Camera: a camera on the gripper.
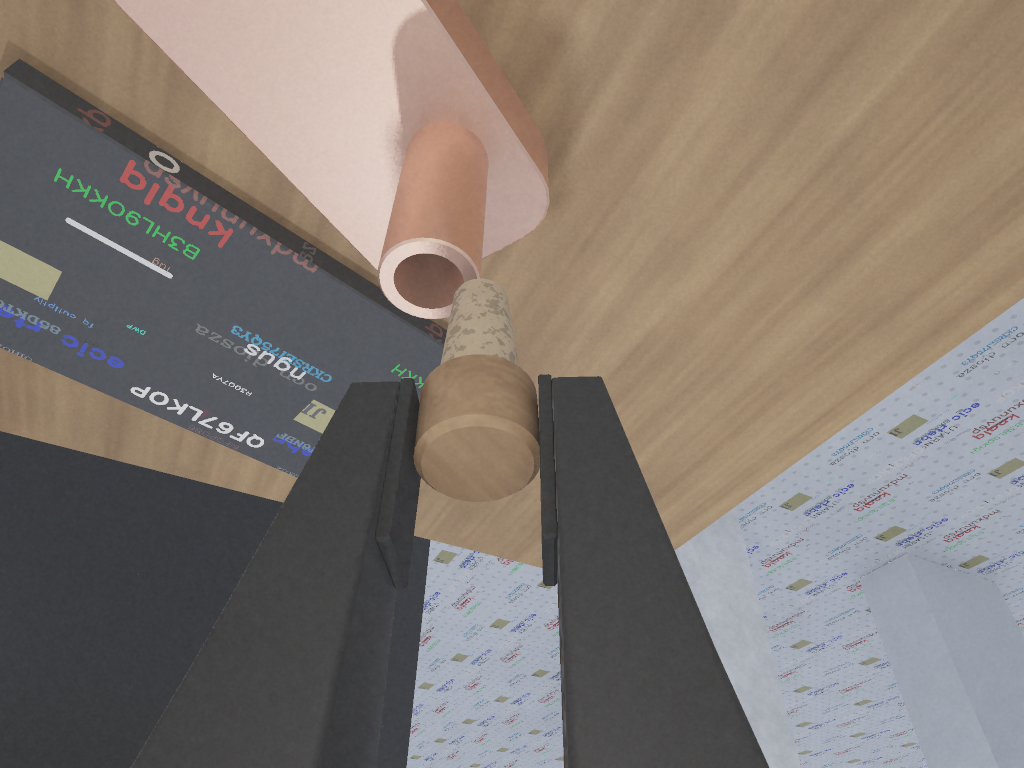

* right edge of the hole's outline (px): (463, 286)
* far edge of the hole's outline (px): (427, 308)
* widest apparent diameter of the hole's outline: 71 px
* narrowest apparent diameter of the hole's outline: 55 px
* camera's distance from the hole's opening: 11.4 cm
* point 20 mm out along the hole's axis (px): (415, 367)
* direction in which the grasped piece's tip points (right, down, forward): [-0.03, -0.66, 0.75]
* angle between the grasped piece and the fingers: 6.6°
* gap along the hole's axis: 3.1 mm
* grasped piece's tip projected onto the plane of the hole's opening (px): (481, 290)
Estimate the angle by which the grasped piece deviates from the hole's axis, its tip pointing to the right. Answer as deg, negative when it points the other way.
-1.2
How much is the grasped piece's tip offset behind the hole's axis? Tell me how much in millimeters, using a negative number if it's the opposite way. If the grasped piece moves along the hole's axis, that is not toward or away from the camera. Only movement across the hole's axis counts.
0.3
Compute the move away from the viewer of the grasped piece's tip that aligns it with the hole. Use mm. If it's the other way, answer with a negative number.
-0.3
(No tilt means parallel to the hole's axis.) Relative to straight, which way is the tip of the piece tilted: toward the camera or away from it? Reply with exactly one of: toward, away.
away
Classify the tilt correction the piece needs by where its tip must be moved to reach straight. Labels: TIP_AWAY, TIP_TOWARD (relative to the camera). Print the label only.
TIP_TOWARD
